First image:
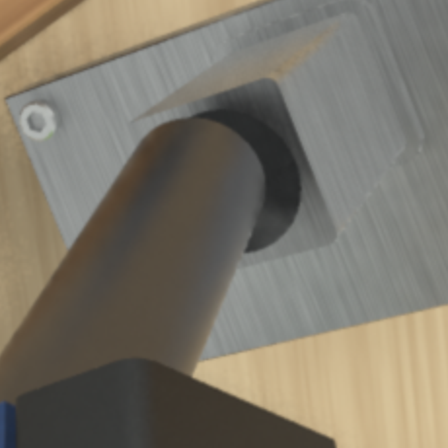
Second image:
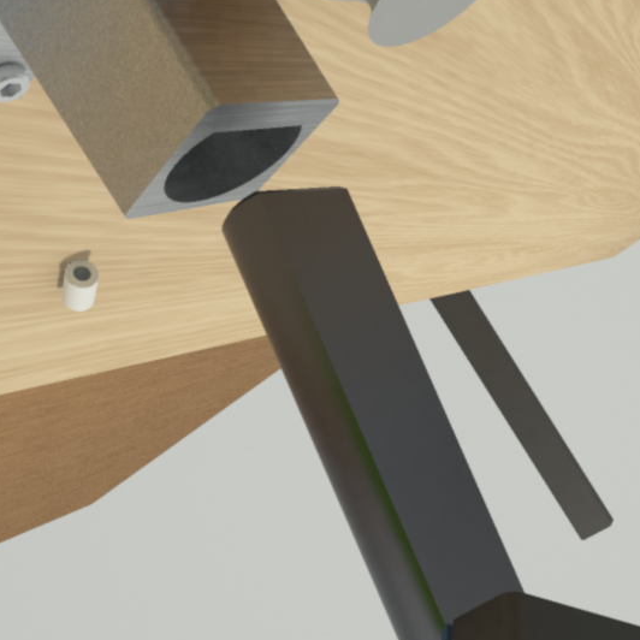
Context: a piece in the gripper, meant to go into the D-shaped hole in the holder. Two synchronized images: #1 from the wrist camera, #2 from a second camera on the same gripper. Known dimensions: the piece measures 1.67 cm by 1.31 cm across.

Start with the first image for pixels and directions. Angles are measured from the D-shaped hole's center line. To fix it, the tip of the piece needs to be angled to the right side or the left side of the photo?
It needs to be angled to the right side.

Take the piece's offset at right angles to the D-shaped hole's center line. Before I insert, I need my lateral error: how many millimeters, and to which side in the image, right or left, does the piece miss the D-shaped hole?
1.4 mm, left

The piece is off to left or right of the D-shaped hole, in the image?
Left

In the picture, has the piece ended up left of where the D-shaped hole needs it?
Yes

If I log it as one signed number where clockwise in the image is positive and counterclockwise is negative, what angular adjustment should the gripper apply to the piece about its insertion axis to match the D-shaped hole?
7°

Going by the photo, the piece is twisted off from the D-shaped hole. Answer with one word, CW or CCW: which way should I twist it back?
CW

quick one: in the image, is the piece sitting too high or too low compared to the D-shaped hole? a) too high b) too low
a

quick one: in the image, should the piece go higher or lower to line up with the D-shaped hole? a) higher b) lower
b

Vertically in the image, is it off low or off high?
High

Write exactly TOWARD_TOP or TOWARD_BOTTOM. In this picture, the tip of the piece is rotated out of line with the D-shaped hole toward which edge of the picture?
TOWARD_TOP
